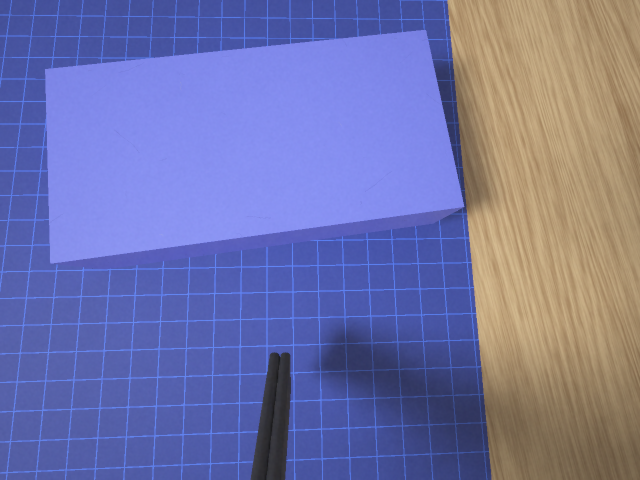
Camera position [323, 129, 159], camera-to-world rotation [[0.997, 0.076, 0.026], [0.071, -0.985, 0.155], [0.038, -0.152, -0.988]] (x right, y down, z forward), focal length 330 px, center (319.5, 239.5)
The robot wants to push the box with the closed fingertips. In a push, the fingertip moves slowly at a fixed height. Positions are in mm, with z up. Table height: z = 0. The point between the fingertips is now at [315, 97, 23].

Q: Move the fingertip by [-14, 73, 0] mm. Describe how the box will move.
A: It slides along with almost no turn.

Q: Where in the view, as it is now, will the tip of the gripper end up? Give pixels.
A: [263, 190]

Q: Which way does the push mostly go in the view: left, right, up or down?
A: up

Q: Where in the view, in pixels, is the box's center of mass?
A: [258, 154]

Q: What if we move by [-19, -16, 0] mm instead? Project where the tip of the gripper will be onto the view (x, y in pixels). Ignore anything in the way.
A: [227, 412]

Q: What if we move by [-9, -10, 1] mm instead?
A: [254, 399]

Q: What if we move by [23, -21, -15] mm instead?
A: [333, 418]

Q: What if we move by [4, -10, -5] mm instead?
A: [288, 395]

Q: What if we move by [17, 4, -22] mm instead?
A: [321, 354]
